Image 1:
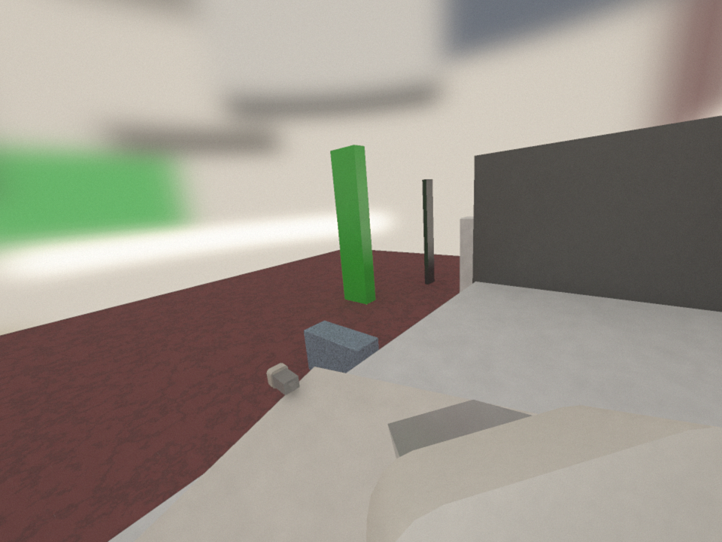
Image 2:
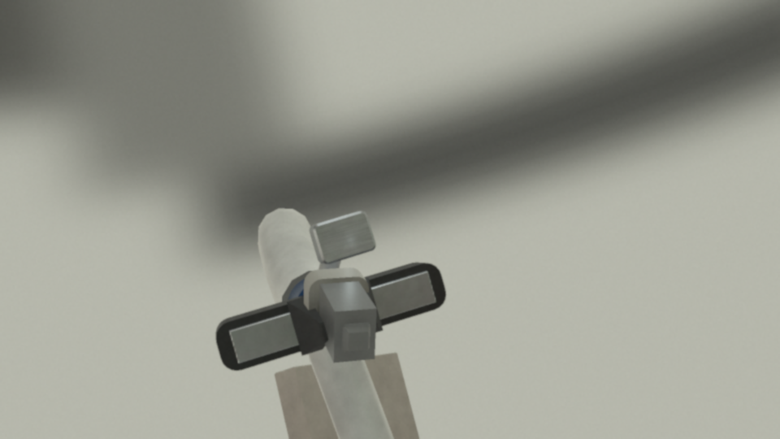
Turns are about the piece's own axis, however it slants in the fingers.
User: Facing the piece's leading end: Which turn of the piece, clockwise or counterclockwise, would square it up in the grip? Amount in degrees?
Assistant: counterclockwise, 14 degrees
